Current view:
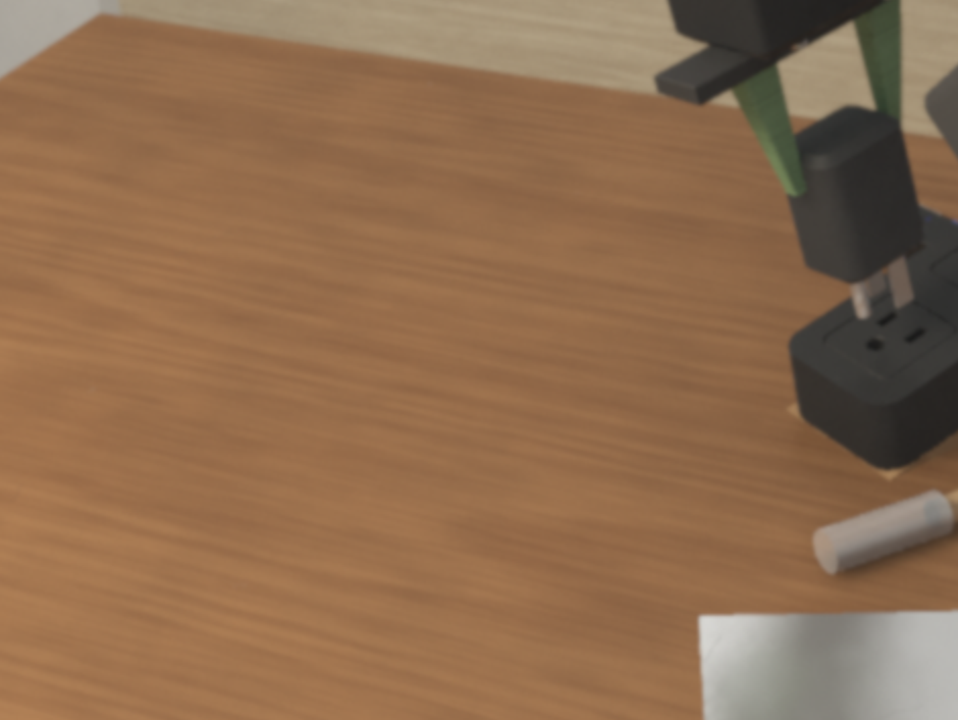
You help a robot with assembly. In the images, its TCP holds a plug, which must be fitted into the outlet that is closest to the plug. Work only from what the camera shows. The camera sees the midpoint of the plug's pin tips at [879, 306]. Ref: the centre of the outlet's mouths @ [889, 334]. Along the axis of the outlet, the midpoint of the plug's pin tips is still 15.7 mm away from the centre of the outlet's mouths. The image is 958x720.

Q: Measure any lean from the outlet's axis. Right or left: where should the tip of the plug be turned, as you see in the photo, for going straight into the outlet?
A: left

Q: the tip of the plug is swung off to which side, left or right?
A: right

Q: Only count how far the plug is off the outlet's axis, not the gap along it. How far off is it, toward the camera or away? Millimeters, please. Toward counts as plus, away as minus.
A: +4.6 mm

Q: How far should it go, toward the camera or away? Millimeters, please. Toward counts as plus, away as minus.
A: -4.6 mm

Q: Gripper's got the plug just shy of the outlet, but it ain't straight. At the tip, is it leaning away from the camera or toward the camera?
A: Toward

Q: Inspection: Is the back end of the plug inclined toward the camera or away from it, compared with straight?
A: The back end is inclined 9° away from the camera.

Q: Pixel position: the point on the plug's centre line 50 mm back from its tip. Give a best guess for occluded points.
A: [844, 164]

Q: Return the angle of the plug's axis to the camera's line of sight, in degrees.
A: 60°

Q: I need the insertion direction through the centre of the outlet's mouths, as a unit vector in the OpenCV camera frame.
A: [0.18, 0.75, 0.63]

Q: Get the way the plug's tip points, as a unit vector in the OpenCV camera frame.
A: [0.27, 0.83, 0.49]

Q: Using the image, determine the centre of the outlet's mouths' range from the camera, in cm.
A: 61.8 cm

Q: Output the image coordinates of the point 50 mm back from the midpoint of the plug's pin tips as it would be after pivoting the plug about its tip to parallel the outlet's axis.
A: [862, 174]

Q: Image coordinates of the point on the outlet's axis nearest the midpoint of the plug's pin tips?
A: [885, 296]

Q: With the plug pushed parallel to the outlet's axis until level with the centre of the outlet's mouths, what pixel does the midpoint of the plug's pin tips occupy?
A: [883, 344]

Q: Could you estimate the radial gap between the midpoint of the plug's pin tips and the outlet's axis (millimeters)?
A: 5.1 mm
